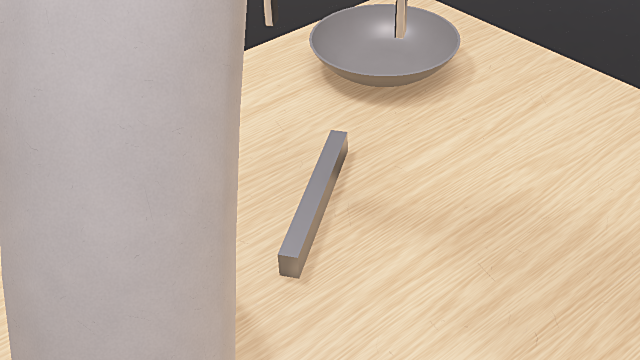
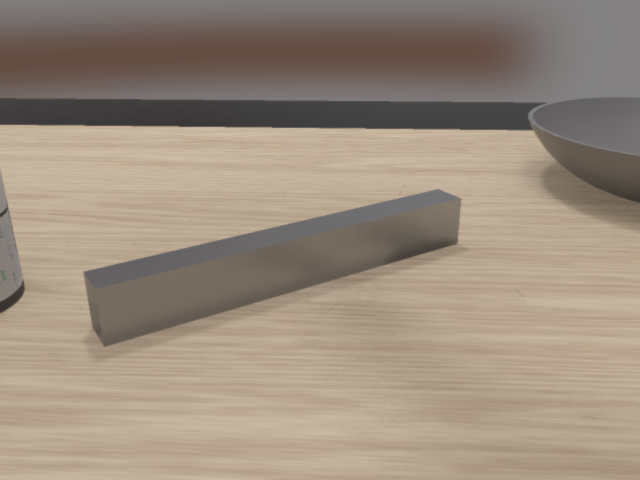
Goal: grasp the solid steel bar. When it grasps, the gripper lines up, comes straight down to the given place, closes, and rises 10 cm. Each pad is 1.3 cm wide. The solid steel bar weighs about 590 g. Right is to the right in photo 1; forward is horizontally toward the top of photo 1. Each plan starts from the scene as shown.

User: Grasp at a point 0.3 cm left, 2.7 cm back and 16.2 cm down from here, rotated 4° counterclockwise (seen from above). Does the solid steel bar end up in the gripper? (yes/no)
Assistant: yes

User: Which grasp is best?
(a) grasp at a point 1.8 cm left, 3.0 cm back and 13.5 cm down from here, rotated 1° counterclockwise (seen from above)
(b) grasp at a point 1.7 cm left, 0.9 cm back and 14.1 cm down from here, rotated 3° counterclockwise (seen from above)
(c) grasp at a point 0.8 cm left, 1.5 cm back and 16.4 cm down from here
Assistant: (c)

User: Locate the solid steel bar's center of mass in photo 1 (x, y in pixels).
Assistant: (316, 197)

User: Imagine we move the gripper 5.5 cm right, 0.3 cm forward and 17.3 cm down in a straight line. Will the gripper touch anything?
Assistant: Yes.
